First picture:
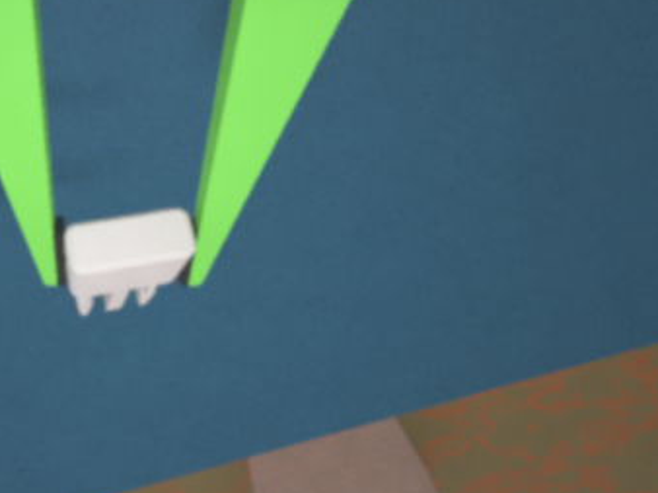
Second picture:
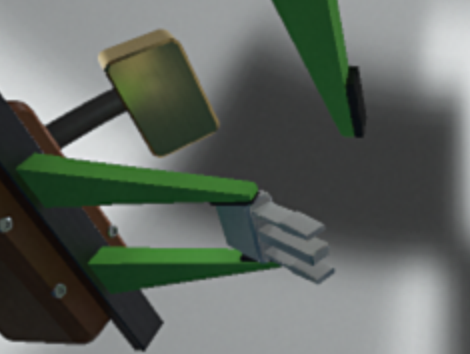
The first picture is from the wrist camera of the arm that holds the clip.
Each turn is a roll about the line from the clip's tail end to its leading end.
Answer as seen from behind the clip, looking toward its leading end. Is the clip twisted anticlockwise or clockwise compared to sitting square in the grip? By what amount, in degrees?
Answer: anticlockwise, 11 degrees
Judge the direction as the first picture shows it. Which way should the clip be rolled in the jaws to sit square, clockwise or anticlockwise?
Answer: clockwise
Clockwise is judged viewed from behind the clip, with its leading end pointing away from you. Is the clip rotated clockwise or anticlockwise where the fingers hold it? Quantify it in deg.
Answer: anticlockwise, 11 degrees
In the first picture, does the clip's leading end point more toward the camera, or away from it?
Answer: away
